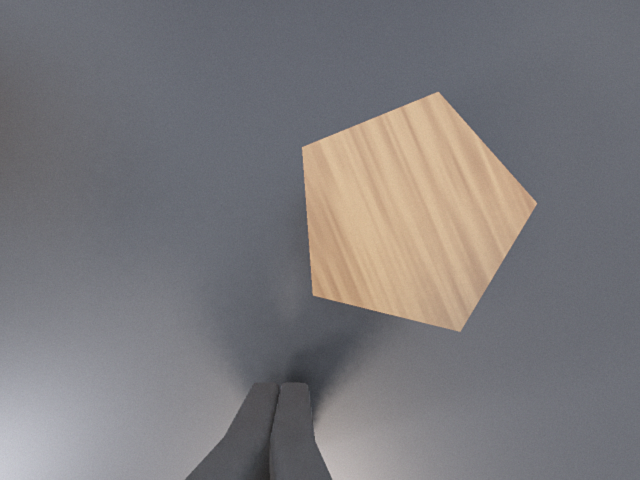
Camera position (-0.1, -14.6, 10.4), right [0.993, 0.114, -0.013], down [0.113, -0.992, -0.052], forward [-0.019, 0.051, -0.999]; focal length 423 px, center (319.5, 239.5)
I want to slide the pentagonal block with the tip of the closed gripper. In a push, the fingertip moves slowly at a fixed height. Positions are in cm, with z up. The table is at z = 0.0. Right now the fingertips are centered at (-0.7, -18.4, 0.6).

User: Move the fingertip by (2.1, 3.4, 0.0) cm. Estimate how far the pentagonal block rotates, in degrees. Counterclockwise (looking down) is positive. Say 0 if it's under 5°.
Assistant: 15
